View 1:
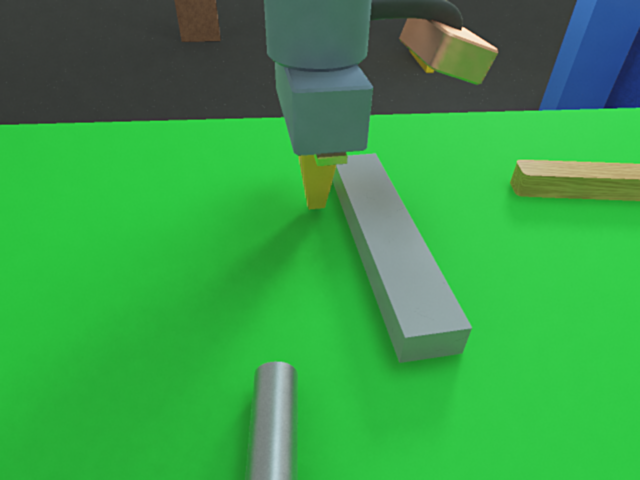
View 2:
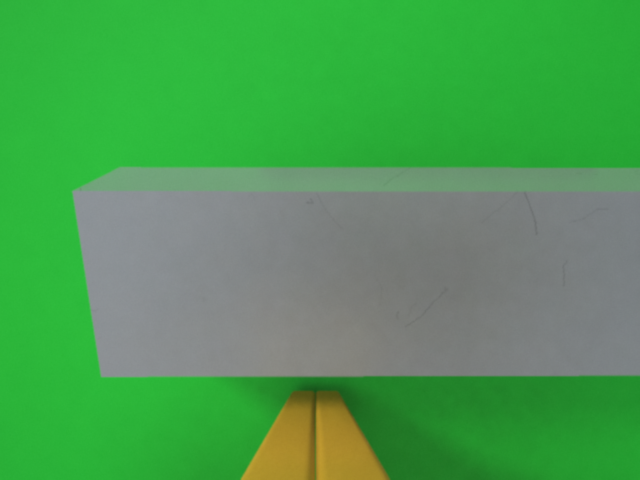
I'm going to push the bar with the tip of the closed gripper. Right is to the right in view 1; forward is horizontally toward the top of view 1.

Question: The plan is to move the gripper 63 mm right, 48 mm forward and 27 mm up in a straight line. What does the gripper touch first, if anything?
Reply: The bar
